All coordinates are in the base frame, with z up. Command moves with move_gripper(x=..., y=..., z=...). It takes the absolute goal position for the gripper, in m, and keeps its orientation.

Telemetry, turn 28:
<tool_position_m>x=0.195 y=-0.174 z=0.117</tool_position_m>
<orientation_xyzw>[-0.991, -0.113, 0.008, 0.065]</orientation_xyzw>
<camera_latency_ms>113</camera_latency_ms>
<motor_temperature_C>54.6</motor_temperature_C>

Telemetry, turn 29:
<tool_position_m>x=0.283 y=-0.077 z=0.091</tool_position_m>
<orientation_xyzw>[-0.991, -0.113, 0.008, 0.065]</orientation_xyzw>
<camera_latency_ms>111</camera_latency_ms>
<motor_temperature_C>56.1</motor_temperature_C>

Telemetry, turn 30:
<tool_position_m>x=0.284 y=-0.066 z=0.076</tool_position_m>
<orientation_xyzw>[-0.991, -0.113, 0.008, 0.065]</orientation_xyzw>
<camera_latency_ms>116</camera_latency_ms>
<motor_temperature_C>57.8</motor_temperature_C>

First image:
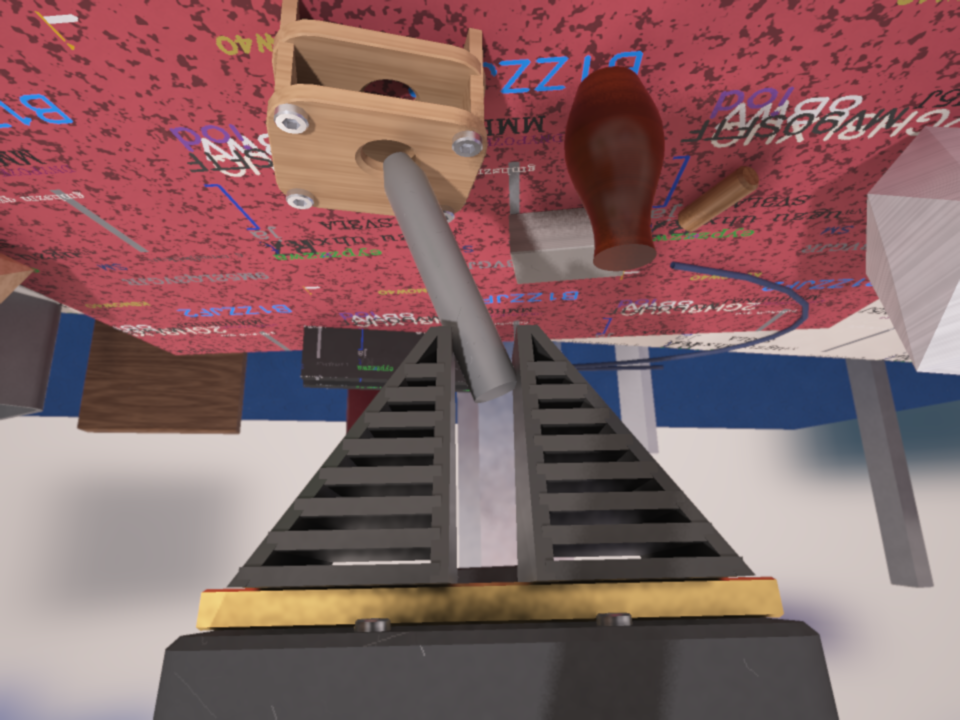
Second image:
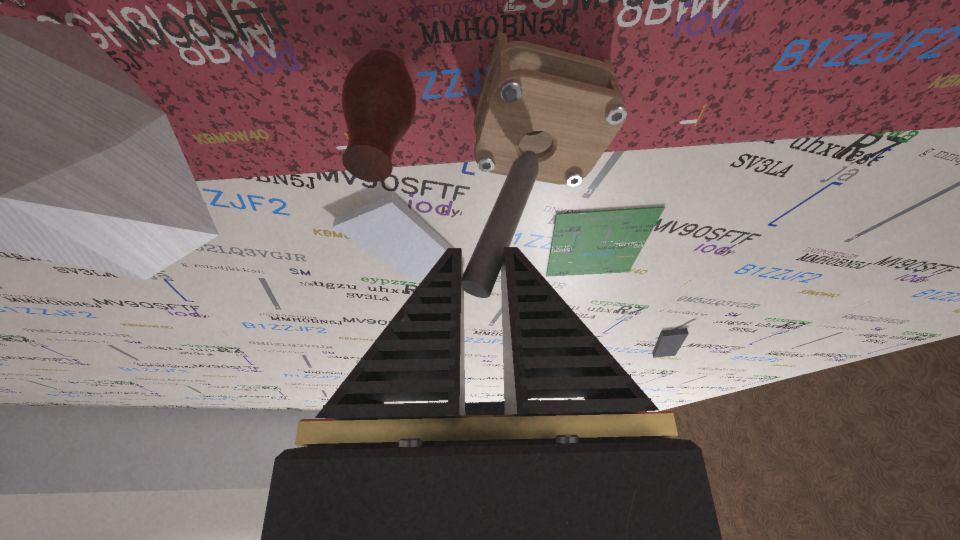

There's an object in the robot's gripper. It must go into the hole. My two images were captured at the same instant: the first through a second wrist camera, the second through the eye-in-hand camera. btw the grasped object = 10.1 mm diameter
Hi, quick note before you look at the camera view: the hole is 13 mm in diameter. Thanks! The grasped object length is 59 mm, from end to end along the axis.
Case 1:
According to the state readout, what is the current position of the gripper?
x=0.284 y=-0.066 z=0.076
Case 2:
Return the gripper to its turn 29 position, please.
move_gripper(x=0.283, y=-0.077, z=0.091)
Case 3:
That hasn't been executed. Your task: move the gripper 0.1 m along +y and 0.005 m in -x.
move_gripper(x=0.279, y=0.034, z=0.076)
